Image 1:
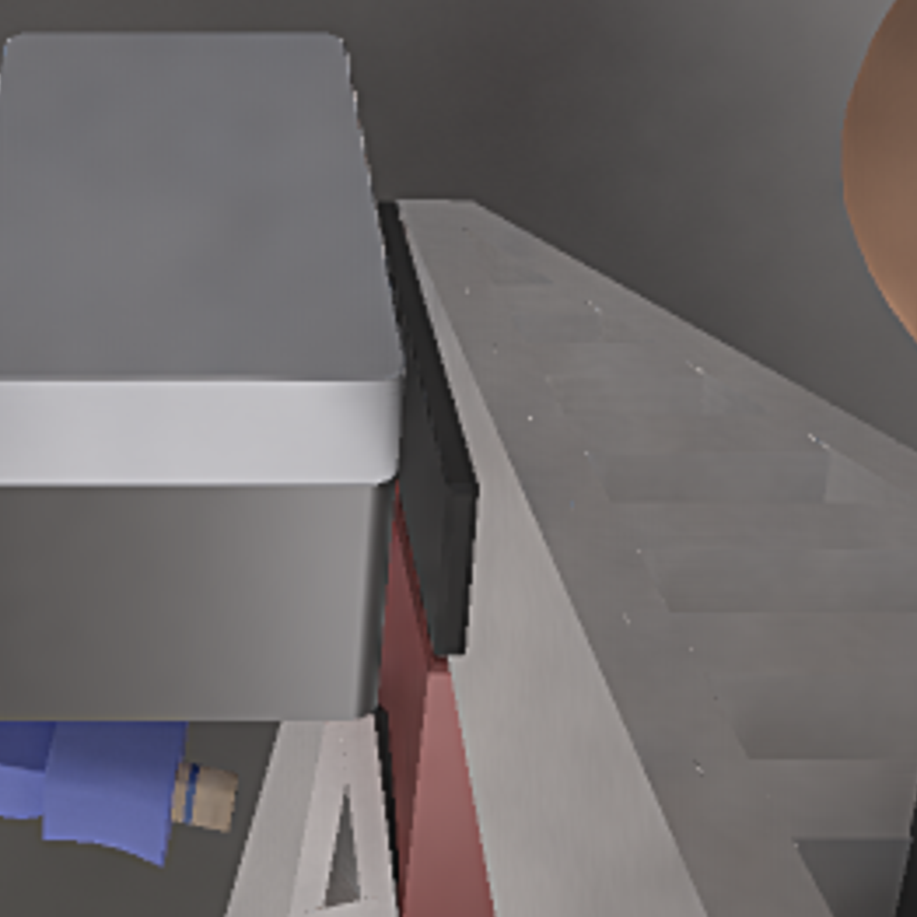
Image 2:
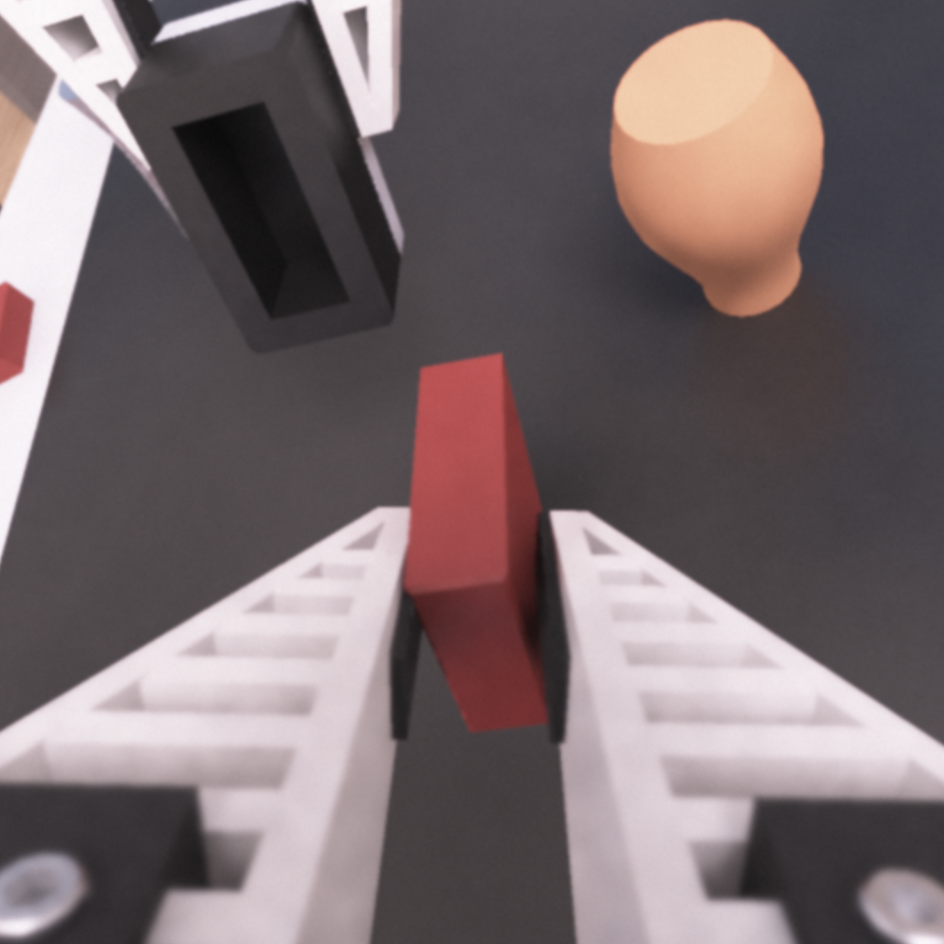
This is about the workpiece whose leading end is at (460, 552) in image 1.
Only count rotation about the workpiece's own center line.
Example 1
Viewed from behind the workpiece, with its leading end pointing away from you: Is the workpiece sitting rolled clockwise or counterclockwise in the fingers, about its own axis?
counterclockwise
